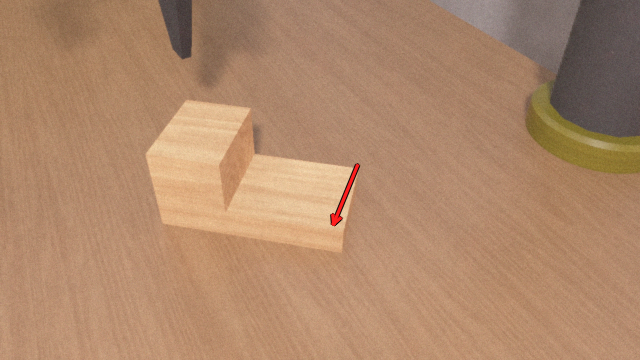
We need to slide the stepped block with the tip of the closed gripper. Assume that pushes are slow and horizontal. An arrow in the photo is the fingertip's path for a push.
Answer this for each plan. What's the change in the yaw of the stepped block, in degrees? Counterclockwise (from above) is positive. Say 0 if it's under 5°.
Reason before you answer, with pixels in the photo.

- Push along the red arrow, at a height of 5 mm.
Center of mass: (238, 177)
Path: (357, 165) to (333, 223)
Looking along the push, its line passes 57 mm left of the center of mass.
Pushing on the left turns it clockwise.
Answer: -29
